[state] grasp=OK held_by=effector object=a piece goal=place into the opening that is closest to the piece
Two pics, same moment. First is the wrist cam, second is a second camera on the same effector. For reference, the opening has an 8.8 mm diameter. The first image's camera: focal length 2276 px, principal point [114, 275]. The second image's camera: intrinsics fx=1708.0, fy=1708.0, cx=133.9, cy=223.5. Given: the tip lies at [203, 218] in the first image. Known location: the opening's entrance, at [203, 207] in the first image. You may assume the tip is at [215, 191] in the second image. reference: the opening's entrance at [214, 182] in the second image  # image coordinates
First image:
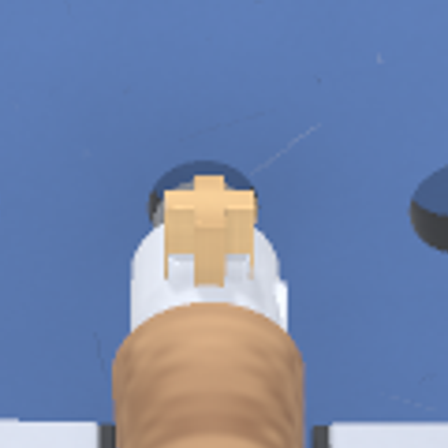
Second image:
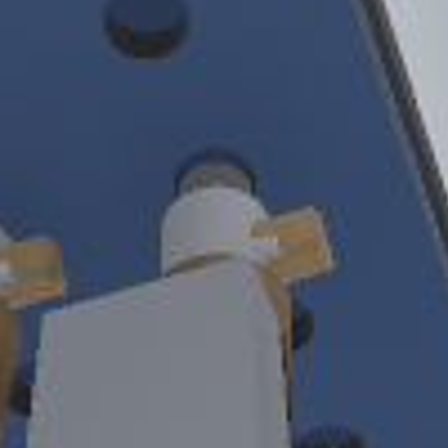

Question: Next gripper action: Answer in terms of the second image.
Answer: It's lined up and straight, so push it straight in.
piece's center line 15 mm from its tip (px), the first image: [206, 333]
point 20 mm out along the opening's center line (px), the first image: [208, 362]
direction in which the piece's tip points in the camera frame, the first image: [0.02, -0.58, 0.81]
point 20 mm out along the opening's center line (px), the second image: [218, 298]
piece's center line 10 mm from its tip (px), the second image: [216, 247]
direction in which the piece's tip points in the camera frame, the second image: [0.02, -0.58, 0.82]
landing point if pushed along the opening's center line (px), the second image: [214, 182]
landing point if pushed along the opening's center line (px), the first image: [203, 207]
